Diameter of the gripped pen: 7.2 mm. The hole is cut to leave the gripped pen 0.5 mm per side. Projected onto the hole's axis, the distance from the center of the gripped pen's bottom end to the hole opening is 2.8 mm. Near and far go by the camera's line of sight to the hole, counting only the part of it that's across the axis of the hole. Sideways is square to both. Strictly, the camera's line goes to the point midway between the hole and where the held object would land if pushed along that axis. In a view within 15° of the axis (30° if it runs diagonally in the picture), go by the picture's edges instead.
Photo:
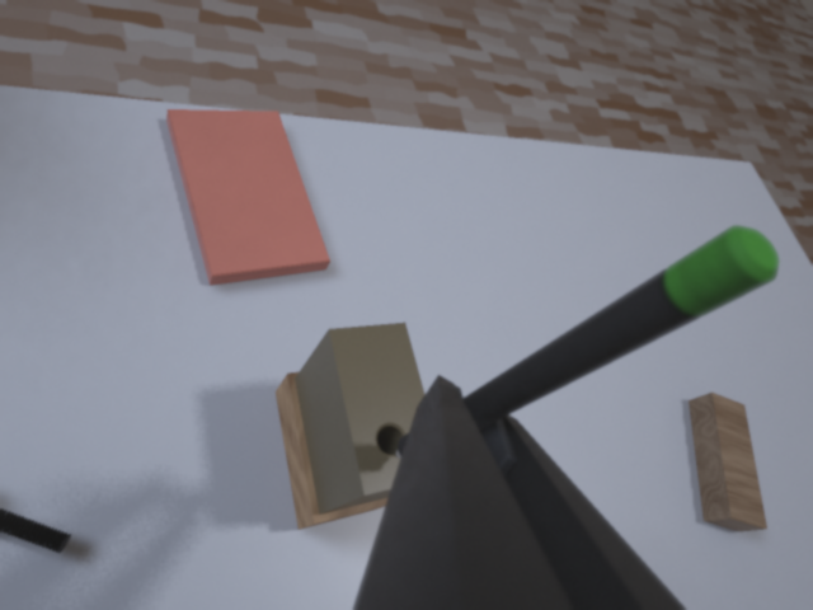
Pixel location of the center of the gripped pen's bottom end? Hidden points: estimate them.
(396, 456)
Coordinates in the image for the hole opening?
(391, 439)
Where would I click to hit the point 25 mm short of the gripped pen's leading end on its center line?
(436, 433)
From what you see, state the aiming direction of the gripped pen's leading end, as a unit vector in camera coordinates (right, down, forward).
[-0.38, 0.44, 0.81]
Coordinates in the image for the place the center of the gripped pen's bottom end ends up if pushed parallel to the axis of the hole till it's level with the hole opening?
(392, 458)
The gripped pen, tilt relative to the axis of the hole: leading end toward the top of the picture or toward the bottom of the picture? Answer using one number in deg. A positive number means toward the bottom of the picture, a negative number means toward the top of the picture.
+0.7
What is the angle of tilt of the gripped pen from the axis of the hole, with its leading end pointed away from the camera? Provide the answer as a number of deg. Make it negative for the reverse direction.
+0.3
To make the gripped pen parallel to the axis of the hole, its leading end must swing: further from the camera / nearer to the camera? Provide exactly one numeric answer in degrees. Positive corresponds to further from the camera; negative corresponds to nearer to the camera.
-0.3
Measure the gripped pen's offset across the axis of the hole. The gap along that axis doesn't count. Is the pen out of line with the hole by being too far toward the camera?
Yes
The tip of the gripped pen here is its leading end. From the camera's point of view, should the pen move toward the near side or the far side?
Toward the far side.
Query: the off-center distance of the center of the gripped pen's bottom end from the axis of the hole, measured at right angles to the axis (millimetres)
5.1 mm
